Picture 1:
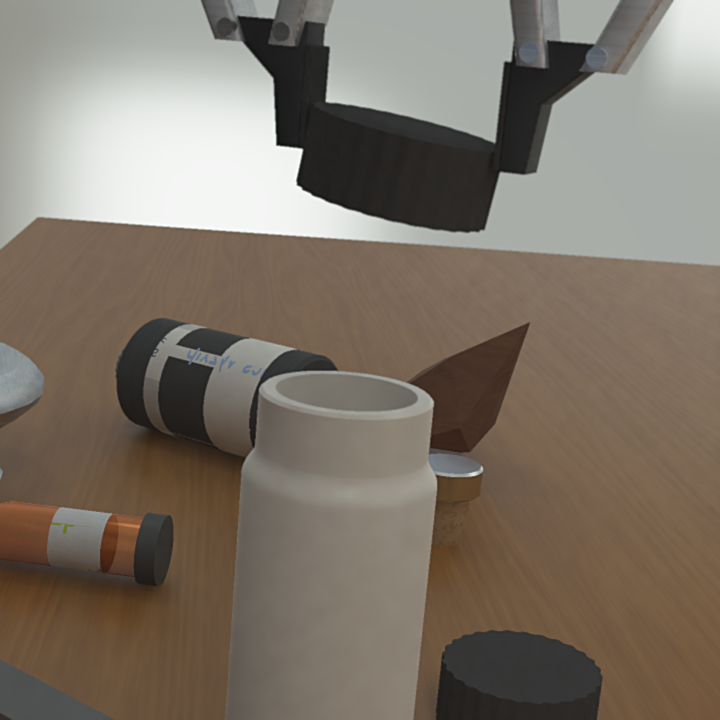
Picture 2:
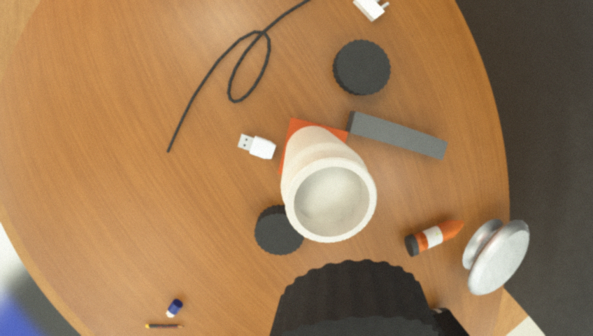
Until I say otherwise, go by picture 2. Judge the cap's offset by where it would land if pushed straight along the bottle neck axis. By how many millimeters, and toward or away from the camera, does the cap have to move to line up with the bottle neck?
19.3 mm toward the camera.
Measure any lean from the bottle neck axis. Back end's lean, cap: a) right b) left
b
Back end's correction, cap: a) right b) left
a
